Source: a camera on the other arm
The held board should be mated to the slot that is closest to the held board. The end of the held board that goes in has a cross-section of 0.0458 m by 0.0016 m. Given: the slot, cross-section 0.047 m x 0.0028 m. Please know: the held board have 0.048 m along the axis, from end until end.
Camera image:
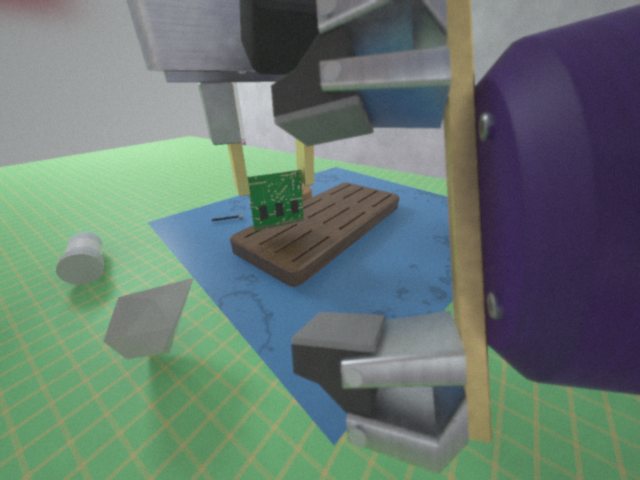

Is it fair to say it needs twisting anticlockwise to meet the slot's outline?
Yes
